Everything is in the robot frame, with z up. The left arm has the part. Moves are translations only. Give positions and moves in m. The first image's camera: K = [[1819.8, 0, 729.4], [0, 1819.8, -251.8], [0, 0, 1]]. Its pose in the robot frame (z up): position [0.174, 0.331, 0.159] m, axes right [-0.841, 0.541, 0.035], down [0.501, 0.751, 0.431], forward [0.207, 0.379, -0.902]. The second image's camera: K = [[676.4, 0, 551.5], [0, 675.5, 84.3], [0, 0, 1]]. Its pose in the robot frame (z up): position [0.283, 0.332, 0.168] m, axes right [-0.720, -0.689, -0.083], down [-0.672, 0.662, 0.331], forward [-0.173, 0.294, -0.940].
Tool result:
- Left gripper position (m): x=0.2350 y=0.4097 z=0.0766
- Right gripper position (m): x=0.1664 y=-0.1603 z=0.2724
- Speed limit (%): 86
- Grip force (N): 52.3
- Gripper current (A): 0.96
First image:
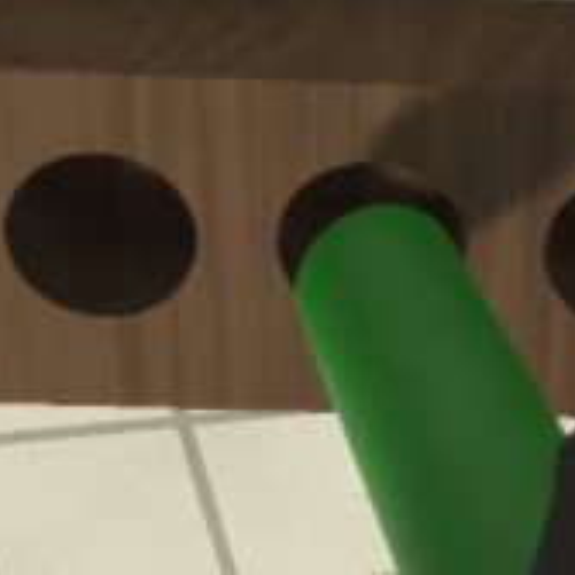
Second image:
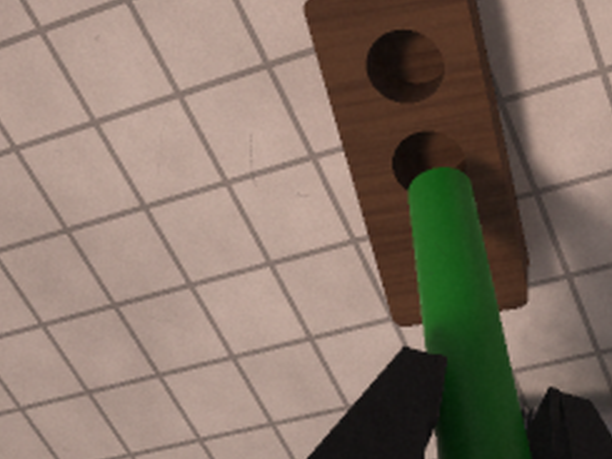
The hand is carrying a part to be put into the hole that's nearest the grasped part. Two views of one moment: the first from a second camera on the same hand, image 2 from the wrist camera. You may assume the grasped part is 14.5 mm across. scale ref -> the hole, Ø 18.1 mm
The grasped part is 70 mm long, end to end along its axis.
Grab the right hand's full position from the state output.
x=0.1664 y=-0.1603 z=0.2724

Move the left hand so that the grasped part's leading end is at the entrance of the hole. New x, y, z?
x=0.2390 y=0.4123 z=0.0674

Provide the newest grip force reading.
52.3 N
